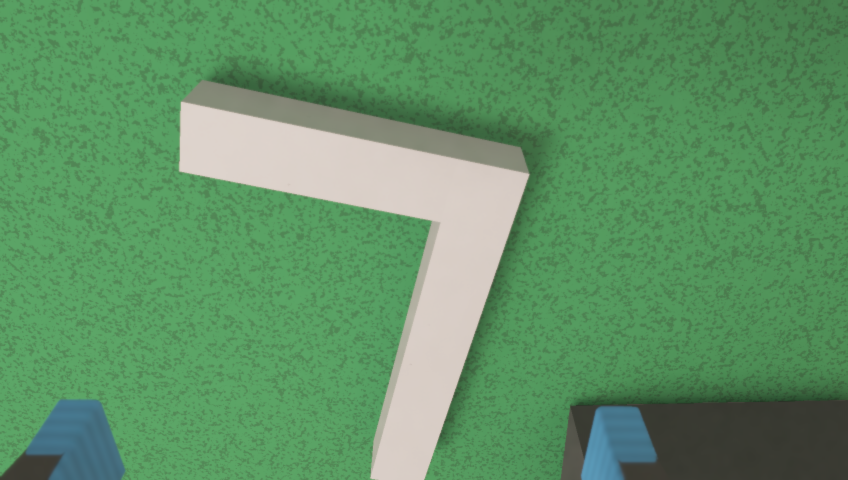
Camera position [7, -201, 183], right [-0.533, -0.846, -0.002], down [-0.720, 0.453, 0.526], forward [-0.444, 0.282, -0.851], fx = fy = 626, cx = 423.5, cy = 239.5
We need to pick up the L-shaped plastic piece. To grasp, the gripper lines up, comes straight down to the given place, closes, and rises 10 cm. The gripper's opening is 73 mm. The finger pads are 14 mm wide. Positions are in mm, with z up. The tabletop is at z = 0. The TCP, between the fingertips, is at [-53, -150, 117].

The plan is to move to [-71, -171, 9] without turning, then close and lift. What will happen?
A finger hits the L-shaped plastic piece on the way in.
